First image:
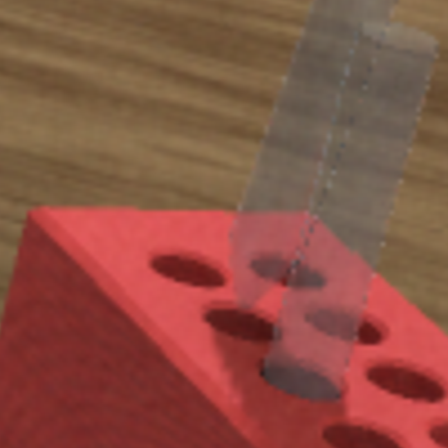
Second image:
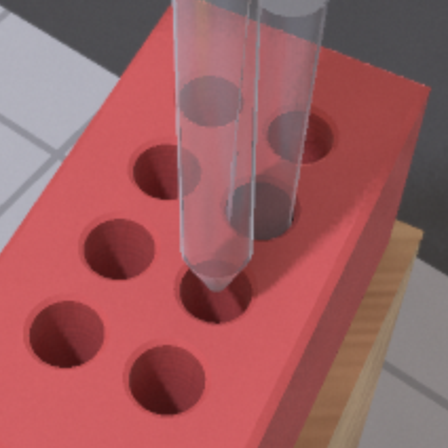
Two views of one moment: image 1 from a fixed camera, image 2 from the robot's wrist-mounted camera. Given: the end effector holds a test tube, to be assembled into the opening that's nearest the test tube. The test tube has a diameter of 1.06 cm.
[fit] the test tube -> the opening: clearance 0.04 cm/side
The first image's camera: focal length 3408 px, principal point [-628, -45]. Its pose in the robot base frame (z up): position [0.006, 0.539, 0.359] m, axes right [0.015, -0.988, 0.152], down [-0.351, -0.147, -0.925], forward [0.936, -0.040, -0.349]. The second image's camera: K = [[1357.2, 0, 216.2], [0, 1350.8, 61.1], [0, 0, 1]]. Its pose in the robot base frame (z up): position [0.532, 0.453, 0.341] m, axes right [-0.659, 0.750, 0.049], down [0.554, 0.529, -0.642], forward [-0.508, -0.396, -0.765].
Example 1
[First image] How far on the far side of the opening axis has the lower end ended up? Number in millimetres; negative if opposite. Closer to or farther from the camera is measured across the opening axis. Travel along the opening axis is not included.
+0.4
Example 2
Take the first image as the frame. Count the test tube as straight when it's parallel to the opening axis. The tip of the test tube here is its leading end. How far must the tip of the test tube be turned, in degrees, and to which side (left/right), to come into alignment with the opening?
4.4 degrees, right
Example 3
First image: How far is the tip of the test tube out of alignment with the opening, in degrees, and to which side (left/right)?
4.4 degrees, left
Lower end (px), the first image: [243, 304]
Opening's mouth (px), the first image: [244, 321]
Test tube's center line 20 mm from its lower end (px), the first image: [289, 181]
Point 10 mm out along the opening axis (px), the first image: [261, 258]
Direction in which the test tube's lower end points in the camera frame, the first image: [-0.23, 0.91, 0.36]
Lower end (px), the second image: [216, 284]
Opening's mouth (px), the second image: [216, 288]
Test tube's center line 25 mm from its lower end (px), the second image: [216, 182]
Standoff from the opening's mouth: 2.3 mm
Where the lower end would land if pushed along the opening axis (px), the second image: [215, 292]
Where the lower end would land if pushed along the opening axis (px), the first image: [239, 319]
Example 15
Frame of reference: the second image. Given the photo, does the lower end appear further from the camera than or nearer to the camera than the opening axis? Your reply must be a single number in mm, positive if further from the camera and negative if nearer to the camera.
-0.8
